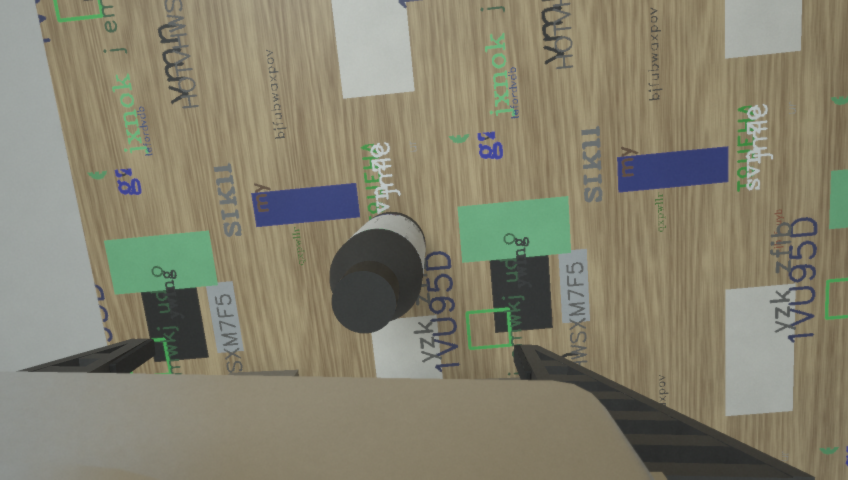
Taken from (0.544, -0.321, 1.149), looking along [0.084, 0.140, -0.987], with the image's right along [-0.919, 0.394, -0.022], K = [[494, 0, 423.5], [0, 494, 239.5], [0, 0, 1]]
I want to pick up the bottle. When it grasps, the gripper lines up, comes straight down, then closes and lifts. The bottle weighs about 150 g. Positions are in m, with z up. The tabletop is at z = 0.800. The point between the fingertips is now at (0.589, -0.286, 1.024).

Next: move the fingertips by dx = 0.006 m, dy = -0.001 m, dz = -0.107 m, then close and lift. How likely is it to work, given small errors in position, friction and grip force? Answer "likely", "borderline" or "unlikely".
borderline

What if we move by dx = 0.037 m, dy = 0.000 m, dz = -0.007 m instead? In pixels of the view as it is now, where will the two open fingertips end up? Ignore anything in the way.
(57, 384) and (387, 390)

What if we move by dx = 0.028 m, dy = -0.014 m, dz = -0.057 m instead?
(157, 285) and (407, 289)
